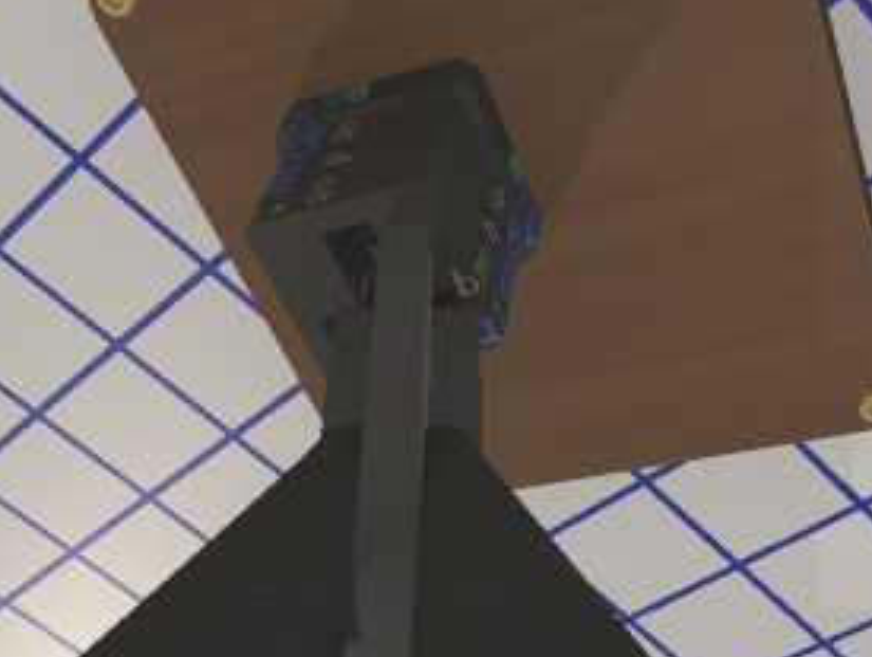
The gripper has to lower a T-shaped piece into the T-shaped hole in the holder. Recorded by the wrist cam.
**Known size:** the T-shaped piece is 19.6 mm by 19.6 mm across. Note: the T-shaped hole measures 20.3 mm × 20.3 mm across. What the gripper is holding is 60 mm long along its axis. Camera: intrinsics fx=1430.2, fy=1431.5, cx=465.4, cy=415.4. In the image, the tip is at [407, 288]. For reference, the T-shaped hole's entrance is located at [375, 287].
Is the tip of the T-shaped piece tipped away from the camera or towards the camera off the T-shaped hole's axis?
away

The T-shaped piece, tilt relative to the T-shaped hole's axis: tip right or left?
left

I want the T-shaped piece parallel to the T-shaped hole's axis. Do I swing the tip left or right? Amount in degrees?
right, 8°

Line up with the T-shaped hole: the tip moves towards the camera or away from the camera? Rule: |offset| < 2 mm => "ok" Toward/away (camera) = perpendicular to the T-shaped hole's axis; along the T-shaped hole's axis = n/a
away

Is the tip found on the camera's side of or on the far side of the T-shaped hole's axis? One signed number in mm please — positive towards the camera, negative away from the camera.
3

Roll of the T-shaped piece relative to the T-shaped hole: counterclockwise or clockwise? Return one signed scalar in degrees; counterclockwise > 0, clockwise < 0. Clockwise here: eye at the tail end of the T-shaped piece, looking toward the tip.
-21

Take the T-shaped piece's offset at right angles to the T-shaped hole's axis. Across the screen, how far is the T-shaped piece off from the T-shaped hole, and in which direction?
4 mm to the right

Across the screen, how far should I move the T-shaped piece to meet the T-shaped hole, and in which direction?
4 mm to the left

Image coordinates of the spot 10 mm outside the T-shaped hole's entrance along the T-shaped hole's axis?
[360, 333]

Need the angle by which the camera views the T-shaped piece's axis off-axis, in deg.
34°

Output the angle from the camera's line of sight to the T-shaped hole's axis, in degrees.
39°

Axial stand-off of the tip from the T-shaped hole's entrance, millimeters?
2 mm

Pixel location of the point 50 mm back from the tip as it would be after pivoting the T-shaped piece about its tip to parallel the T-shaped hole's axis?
[322, 561]

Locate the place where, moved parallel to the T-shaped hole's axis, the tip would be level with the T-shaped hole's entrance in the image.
[409, 281]

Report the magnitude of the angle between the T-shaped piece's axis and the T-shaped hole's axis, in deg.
9°
